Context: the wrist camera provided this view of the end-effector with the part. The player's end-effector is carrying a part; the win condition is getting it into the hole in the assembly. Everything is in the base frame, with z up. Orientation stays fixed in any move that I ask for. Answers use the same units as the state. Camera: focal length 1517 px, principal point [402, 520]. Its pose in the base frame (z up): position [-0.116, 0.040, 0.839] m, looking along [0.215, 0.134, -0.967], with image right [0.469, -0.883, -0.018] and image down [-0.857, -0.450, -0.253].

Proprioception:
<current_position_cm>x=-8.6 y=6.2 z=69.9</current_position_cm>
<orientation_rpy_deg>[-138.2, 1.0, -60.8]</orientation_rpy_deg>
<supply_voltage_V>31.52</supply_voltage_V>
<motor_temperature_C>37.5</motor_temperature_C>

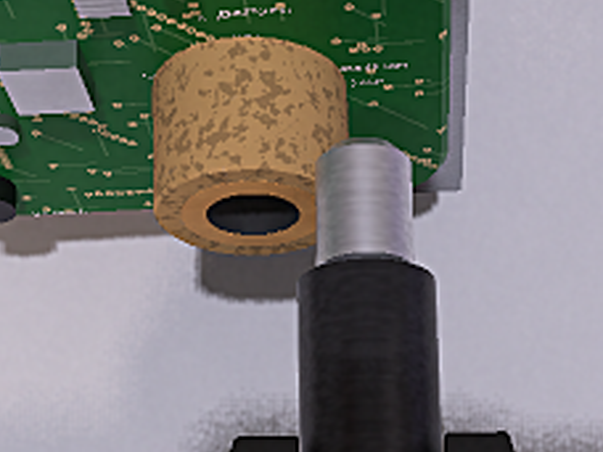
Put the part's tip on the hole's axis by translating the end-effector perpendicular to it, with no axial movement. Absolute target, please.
x=-9.2 y=7.3 z=68.6
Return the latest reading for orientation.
[-138.2, 1.0, -60.8]
